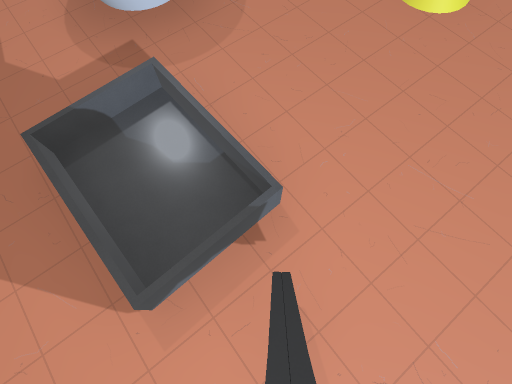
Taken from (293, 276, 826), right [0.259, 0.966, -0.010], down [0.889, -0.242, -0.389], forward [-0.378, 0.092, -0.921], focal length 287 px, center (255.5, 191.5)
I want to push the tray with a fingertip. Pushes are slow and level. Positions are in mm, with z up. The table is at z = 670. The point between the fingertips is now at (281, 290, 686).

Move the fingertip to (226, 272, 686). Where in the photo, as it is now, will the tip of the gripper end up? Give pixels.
(218, 182)

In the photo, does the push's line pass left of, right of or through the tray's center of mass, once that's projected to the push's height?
Right of it

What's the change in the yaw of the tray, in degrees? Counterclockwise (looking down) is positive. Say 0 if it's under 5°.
10
